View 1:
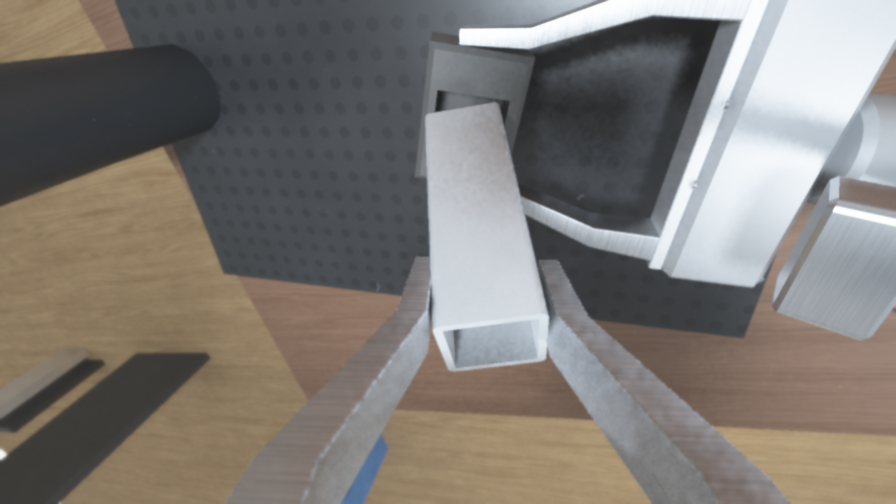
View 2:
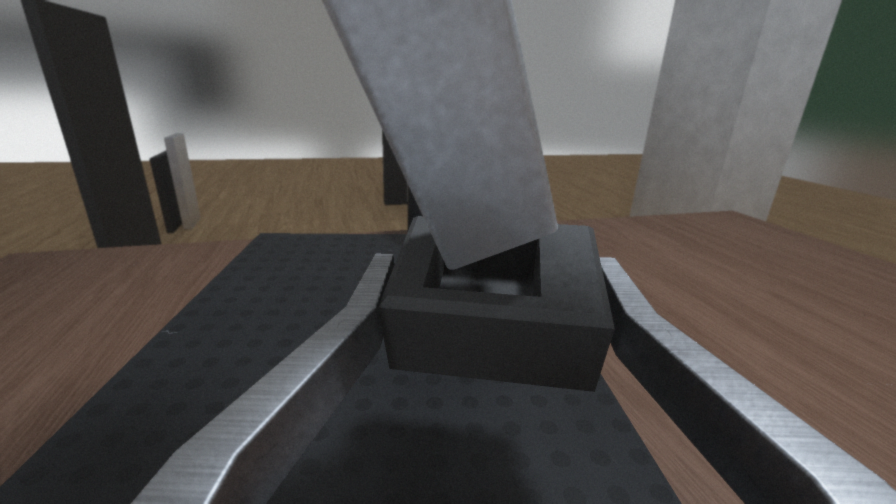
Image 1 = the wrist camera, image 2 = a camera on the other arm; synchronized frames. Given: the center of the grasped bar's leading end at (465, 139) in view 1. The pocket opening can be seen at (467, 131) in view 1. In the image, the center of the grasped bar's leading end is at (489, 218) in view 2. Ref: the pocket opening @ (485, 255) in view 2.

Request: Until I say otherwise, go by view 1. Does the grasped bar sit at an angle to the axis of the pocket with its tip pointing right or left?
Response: Left
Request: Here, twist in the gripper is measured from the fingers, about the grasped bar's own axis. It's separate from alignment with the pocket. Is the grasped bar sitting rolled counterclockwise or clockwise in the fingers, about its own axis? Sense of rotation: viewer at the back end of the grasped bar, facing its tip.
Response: Counterclockwise
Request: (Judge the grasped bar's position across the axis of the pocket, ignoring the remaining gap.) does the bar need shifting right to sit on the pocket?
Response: yes
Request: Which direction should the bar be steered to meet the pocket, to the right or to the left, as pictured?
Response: It should be steered to the right.
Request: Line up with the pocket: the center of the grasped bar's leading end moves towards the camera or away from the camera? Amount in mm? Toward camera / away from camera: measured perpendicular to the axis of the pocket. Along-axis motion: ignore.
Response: Away, 1.0 mm
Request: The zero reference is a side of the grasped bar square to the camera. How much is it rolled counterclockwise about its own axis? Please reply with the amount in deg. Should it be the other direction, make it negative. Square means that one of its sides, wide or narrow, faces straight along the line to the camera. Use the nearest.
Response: 1
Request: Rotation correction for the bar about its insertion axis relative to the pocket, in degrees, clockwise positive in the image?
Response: +18
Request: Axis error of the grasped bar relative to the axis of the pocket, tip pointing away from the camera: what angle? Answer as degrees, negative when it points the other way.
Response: -17
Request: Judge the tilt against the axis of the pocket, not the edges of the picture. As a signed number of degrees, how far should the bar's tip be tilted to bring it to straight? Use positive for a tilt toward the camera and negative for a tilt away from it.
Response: -17°
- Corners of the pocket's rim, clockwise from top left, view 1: (437, 89), (510, 100), (494, 168), (428, 159)
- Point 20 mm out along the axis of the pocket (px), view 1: (469, 147)
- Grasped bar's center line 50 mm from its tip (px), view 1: (477, 227)
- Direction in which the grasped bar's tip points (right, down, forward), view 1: [-0.06, -0.78, 0.62]
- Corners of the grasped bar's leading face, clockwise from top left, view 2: (432, 208), (524, 173), (560, 230), (447, 271)
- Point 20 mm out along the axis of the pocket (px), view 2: (487, 196)
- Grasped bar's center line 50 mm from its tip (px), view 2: (426, 31)
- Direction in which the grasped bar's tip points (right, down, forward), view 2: [0.32, 0.71, 0.63]
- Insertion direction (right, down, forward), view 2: [0.03, 0.79, 0.61]
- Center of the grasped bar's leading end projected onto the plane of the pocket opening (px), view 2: (488, 252)
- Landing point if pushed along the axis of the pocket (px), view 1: (465, 129)
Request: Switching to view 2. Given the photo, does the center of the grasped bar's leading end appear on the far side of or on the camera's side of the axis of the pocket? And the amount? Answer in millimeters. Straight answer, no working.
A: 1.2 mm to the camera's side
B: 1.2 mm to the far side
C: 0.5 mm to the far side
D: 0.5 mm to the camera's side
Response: B
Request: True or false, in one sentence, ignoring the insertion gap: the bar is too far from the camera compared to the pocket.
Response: True, it is too far from the camera.
